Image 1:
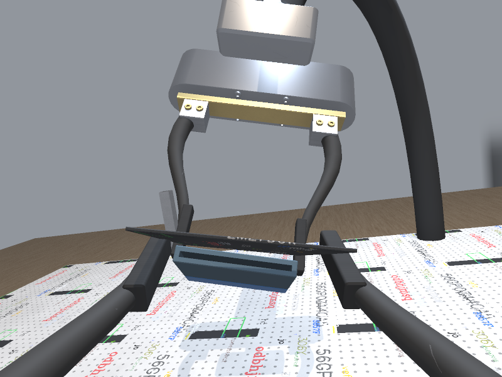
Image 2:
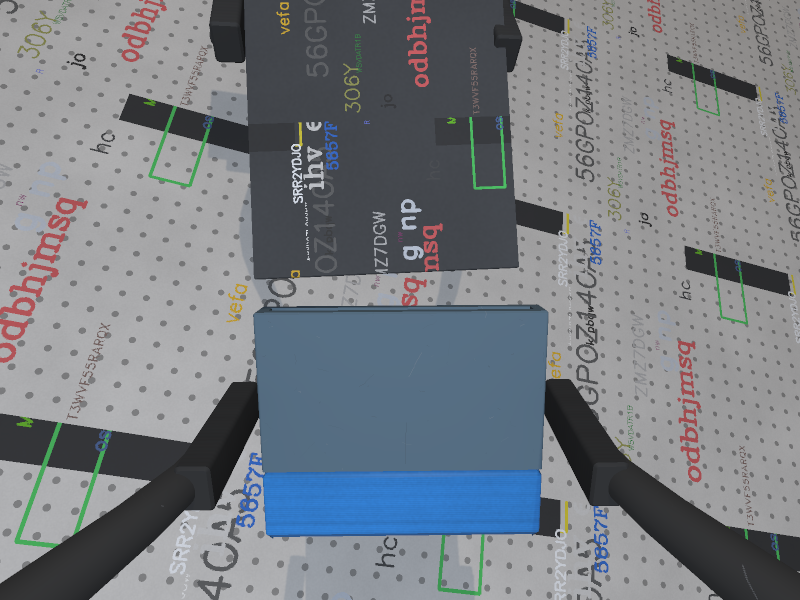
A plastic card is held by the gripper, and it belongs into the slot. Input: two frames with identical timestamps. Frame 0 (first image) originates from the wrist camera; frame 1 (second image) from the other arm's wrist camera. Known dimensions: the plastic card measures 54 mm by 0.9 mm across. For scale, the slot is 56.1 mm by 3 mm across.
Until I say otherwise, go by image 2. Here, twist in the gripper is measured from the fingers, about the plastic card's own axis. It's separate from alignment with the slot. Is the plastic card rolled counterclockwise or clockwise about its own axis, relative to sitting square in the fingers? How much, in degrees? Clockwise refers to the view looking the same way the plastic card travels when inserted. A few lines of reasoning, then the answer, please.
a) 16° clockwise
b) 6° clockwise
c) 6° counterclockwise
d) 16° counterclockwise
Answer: Across its tip, its midline runs from (261, 279) to (511, 268)
Square in the fingers, that would run from (259, 277) to (508, 269)
So it's rolled about 6° clockwise
Answer: b
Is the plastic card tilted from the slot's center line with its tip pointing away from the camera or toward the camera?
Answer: Toward
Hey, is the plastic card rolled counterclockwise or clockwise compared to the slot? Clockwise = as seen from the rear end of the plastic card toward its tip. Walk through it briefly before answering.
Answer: Across its tip, its midline runs from (261, 279) to (511, 268)
Matched to the slot, that would run from (262, 279) to (512, 267)
So it's rolled about 2° counterclockwise
Answer: Counterclockwise
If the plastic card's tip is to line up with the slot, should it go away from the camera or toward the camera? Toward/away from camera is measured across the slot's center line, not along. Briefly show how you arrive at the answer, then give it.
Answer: Image 2: tip at (387, 273), slot at (401, 308)
Image 1: tip at (241, 249), slot at (235, 261)
Let g be the gap along the axis, d the offset away from image 2's camera, and s the offset to the right in image 2
s ≈ -2.7 mm
In image 2 it looks 7.2 mm out along the axis: 0.98 g + 0.18 d = 7.2
In image 1 it looks 5.1 mm out along the axis: 0.23 g - 0.94 d + 0.23 s = 5.1
Solving: g = 8.1 mm, d = -4.1 mm
Answer: Away
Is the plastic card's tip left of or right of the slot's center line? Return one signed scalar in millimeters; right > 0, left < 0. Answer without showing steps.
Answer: -2.7
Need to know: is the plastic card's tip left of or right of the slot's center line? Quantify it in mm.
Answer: 2.7 mm left
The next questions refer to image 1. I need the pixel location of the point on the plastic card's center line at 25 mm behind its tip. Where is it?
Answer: (241, 247)
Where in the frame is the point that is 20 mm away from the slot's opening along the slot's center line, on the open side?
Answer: (234, 250)
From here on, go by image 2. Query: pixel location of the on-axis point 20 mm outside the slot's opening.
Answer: (400, 213)
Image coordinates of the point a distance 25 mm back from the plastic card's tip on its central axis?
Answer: (382, 153)
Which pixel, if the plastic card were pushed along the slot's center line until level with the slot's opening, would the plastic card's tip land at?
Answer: (388, 312)
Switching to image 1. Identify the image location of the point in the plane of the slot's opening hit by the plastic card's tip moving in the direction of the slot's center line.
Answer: (241, 253)
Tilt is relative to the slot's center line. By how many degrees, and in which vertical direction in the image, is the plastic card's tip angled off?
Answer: 14° up
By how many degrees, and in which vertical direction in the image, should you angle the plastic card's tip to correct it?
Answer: 14° down
